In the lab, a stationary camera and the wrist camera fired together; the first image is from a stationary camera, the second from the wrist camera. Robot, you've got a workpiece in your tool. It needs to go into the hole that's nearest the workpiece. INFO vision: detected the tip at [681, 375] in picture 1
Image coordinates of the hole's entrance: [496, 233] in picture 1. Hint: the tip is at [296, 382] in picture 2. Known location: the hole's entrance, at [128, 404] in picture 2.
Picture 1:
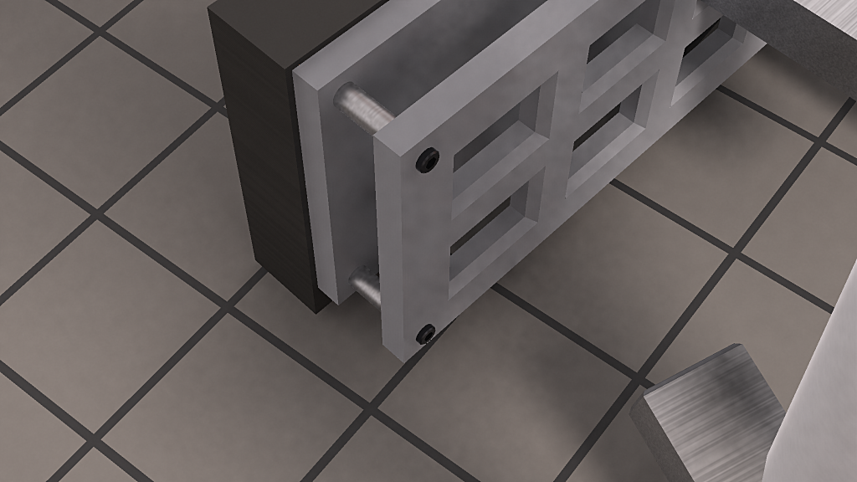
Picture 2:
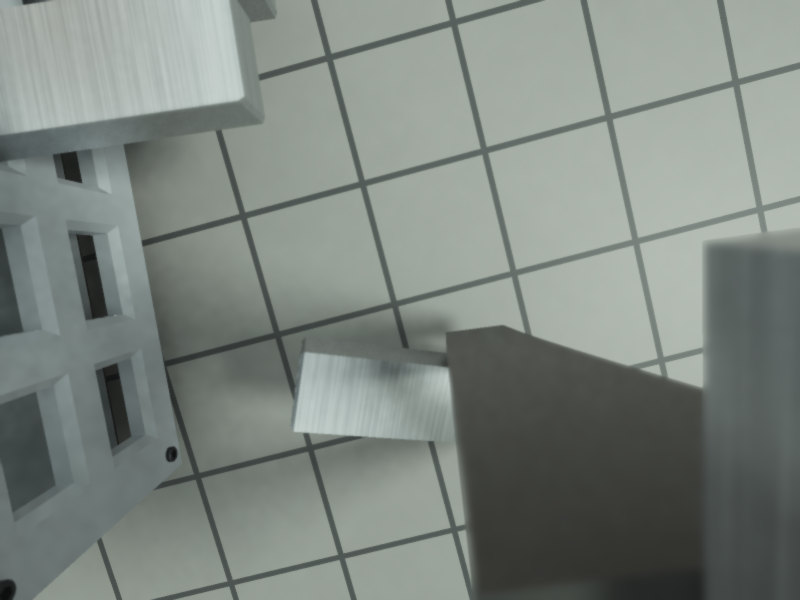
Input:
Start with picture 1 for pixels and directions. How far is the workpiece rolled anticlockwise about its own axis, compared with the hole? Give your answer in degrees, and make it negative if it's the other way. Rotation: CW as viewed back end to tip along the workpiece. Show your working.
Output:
Across its tip, its midline runs from [637, 398] to [725, 352]
Matched to the hole, that would run from [638, 397] to [723, 353]
So it's rolled about 6° anticlockwise
Answer: 6

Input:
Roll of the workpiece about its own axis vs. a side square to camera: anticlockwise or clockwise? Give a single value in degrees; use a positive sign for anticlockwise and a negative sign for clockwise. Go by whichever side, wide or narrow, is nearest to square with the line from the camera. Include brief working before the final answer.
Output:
Across its tip, its midline runs from [637, 398] to [725, 352]
Square to the camera, that would run from [636, 401] to [727, 348]
So it's rolled about 19° clockwise
Answer: -19

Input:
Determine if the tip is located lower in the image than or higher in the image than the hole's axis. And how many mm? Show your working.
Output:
Tip at [681, 375], hole at [496, 233]
Gap along the axis ≈ 45.0 mm
Pushed straight in, it lands at [498, 229]
Its miss has a component of 4.7 px toward the top of the picture
Scale that way ≈ 5.18 px/mm
Offset = 4.7 / 5.18 = 0.9 mm
Answer: higher, 0.9 mm

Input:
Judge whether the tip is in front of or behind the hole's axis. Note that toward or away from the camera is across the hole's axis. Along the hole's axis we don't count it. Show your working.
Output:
Picture 1: tip at [681, 375], hole at [496, 233]
Picture 2: tip at [296, 382], hole at [128, 404]
Let g be the gap along the axis, d the offset away from picture 1's camera, and s the offset downward in picture 1
s ≈ -0.9 mm
In picture 1 it looks 41.8 mm out along the axis: 0.94 g + 0.35 d = 41.8
In picture 2 it looks -0.2 mm across the axis (down is positive): -0.67 d + 0.74 s = -0.2
Solving: g = 44.7 mm, d = -0.7 mm
Answer: in front

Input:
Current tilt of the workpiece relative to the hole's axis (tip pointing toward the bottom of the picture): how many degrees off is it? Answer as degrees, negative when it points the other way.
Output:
-20

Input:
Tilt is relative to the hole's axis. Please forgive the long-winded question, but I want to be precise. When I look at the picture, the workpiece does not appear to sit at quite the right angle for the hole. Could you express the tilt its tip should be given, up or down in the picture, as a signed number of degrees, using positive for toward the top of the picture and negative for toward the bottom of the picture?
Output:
-20°
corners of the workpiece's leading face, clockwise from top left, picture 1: [644, 390], [733, 343], [717, 360], [631, 406]
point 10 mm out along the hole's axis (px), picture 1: [534, 264]
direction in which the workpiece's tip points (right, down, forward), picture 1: [-0.47, -0.83, 0.30]
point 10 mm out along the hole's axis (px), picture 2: [166, 399]
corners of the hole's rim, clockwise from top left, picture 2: [101, 370], [138, 356], [152, 433], [118, 457]
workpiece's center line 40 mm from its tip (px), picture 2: [443, 395]
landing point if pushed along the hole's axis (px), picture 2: [125, 404]
